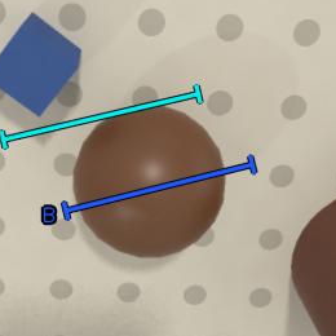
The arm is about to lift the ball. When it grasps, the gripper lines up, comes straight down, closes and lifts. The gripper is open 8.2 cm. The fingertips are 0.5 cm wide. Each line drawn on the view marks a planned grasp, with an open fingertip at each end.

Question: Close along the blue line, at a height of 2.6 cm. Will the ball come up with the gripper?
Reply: Yes
